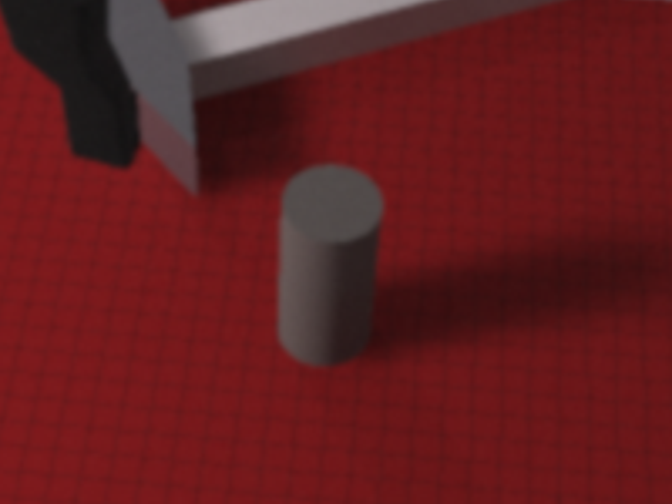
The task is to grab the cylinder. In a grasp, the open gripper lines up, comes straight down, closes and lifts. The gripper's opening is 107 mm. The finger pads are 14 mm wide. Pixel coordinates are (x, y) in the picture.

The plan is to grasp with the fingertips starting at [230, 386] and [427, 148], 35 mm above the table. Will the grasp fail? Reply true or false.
false
